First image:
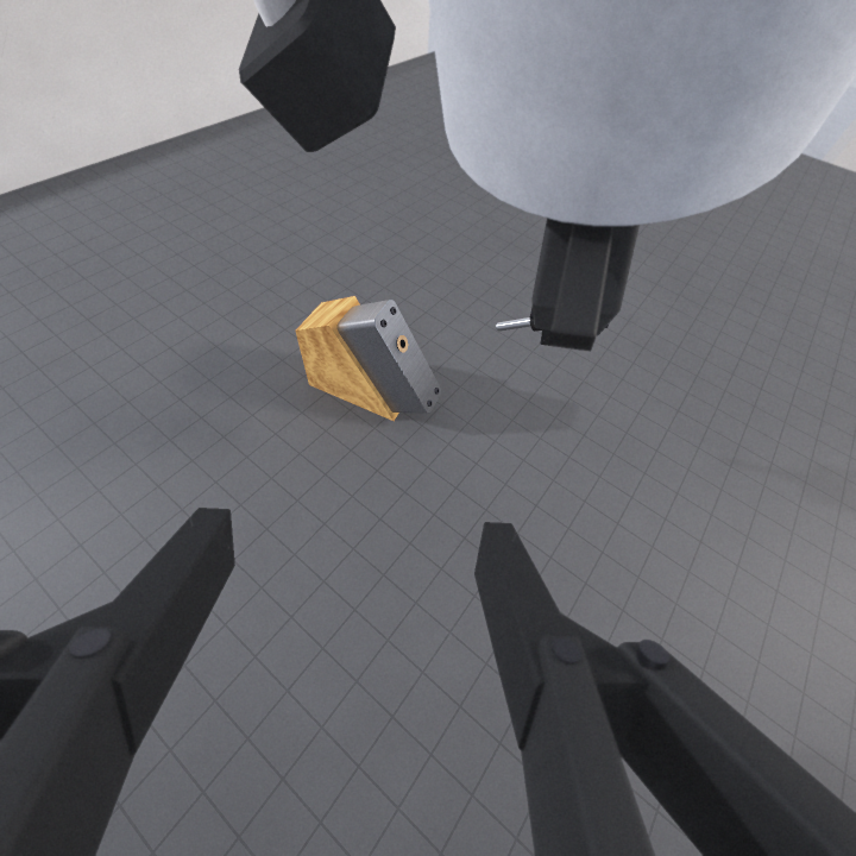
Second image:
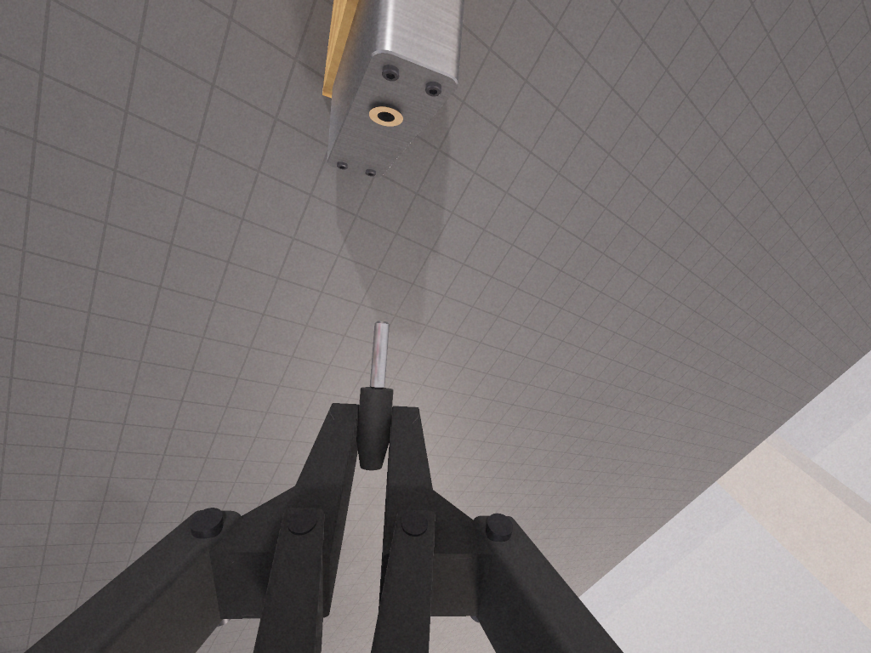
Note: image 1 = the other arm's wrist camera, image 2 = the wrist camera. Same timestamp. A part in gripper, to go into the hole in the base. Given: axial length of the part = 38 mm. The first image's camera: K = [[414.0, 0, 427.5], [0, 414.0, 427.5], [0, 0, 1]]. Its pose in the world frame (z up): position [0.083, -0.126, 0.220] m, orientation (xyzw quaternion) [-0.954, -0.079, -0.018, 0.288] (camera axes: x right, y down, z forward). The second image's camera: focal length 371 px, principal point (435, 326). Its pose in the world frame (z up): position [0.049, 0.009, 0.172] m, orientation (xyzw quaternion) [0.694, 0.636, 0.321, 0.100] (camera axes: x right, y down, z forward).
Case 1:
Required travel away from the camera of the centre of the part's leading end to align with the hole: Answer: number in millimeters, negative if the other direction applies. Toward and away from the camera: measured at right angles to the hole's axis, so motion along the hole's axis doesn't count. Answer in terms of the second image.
2

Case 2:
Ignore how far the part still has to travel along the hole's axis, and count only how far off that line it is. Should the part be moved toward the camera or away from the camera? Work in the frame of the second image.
away from the camera

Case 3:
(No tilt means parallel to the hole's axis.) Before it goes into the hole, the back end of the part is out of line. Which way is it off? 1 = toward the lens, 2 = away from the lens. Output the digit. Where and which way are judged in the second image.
1

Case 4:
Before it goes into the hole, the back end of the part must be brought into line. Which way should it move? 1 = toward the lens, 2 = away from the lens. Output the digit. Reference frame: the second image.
2

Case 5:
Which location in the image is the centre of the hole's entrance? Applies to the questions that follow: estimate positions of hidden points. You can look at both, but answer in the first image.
(402, 343)

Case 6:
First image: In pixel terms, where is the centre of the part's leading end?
(497, 327)

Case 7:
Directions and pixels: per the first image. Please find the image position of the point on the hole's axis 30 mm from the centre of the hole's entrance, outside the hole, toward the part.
(449, 339)

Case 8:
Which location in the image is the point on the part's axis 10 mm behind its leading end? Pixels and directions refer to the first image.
(517, 323)

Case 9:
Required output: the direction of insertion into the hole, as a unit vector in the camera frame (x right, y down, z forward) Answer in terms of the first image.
[-0.82, -0.04, 0.58]

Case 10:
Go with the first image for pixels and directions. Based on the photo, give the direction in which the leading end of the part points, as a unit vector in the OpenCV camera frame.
[-0.78, -0.01, 0.63]

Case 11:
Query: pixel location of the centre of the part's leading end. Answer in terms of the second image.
(382, 321)

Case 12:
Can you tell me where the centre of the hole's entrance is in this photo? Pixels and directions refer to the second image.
(386, 116)

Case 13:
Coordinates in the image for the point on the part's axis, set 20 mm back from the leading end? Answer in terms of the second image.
(376, 396)

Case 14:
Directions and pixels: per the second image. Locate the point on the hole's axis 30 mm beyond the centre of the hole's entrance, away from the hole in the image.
(377, 226)

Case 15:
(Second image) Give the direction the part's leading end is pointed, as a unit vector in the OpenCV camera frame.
[0.07, -1.00, 0.07]

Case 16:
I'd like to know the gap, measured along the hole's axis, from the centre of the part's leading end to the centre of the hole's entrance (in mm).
56

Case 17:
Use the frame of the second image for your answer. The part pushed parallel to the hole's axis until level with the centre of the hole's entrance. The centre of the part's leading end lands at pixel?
(397, 115)

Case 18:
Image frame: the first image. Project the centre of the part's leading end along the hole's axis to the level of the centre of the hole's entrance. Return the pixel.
(402, 337)

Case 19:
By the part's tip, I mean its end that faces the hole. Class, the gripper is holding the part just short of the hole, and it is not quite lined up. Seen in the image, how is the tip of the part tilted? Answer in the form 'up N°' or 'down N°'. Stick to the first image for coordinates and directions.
down 2°

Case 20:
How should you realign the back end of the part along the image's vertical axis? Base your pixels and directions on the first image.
Tilt it down
